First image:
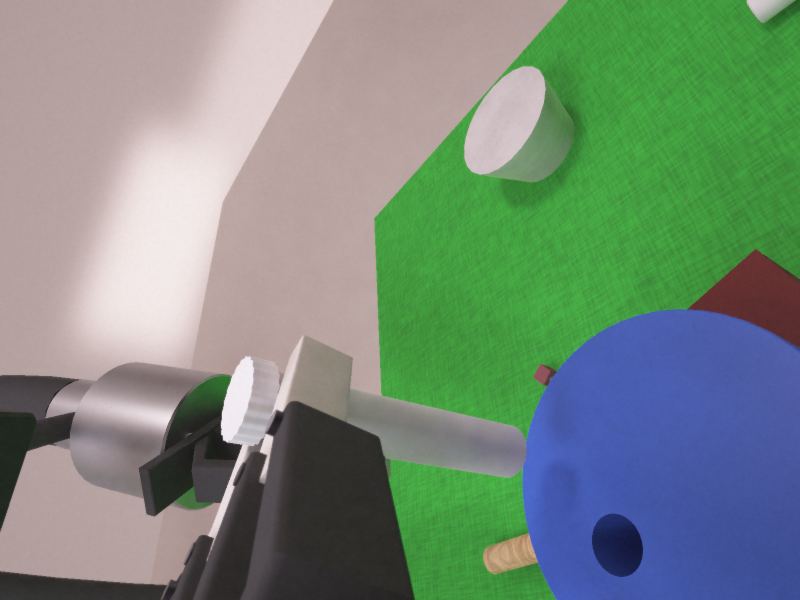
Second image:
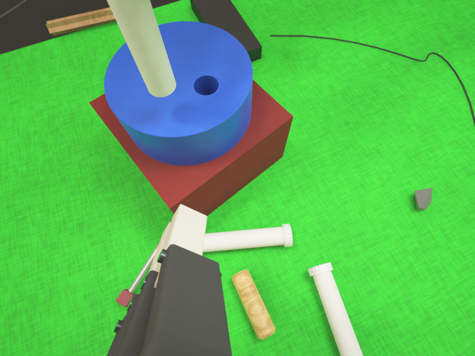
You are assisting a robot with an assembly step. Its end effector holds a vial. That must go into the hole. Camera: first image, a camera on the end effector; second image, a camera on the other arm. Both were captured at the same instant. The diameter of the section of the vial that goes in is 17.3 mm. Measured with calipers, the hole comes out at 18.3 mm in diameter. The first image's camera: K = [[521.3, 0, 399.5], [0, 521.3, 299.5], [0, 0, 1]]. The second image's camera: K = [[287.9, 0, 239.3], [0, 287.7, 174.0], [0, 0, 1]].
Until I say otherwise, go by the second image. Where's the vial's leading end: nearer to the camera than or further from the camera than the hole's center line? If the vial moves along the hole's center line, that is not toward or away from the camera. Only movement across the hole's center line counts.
nearer

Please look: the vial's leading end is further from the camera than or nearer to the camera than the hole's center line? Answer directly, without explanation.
nearer

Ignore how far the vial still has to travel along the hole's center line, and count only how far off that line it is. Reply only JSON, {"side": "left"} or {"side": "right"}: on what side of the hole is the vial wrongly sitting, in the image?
{"side": "left"}

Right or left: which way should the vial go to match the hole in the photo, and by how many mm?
Right, 28 mm

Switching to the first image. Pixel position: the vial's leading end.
(509, 451)

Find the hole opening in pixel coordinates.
(616, 544)

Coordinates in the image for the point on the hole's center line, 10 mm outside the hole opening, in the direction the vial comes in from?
(596, 542)

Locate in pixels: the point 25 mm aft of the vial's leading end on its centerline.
(453, 440)

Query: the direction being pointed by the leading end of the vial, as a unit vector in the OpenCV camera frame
[0.82, 0.28, 0.49]

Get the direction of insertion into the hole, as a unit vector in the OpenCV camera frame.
[0.82, 0.28, 0.49]

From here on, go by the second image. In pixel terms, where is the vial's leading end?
(162, 86)

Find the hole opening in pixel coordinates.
(206, 85)

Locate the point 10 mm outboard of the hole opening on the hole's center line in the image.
(204, 75)

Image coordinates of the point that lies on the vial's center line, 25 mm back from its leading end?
(150, 55)

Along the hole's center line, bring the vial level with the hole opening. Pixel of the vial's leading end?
(172, 112)

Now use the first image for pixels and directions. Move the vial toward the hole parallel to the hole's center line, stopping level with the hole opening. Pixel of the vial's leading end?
(562, 461)

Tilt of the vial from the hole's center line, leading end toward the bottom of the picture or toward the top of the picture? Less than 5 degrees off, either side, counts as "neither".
neither

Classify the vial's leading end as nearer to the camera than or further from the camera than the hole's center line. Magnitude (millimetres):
23 mm further
